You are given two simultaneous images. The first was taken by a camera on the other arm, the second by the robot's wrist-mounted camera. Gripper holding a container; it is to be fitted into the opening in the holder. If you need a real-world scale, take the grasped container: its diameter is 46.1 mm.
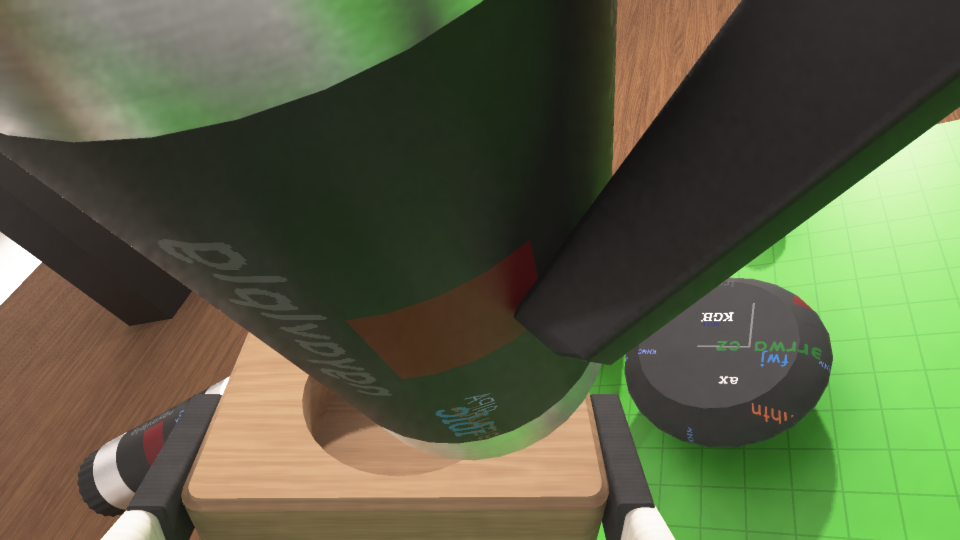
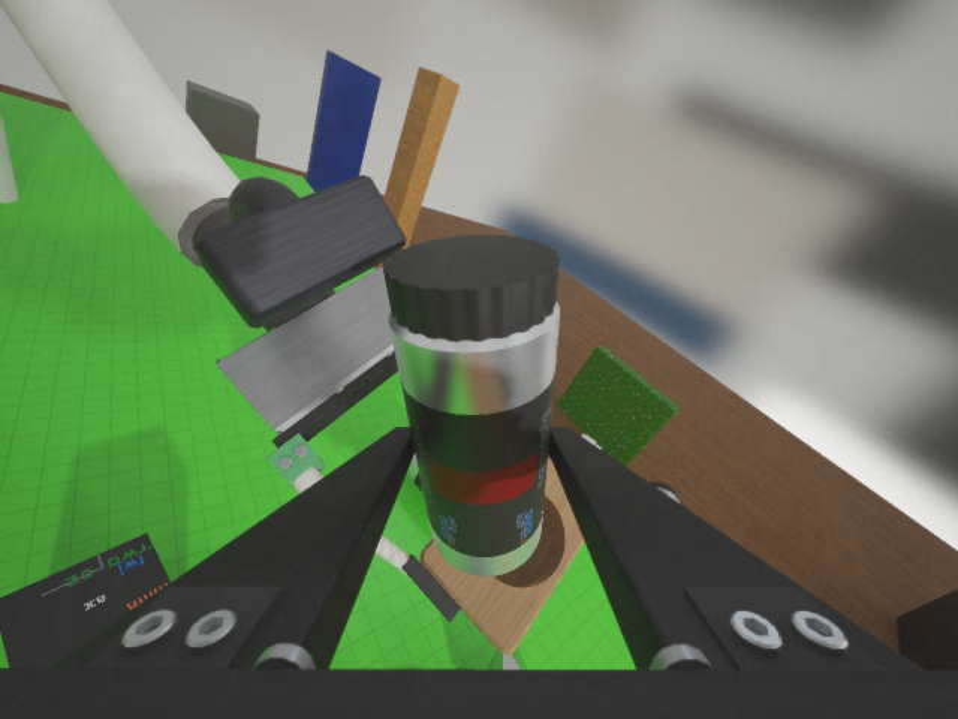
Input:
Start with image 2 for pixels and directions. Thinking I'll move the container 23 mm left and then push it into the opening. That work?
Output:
Not yet. That move goes the wrong way. Tilt the container's back end 10 deg right and 25 deg down in the image, pivoting on its leading end. Move the container 23 mm right. Then push it straight in.
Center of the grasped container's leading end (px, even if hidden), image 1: (475, 329)
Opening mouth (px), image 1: (407, 386)
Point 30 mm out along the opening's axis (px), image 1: (400, 286)
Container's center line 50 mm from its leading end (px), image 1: (391, 154)
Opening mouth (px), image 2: (519, 532)
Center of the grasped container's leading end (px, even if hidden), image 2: (486, 521)
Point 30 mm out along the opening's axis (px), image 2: (535, 523)
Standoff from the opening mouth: 34 mm
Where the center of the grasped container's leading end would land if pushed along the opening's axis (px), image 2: (475, 531)
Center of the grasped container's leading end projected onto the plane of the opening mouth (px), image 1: (473, 446)
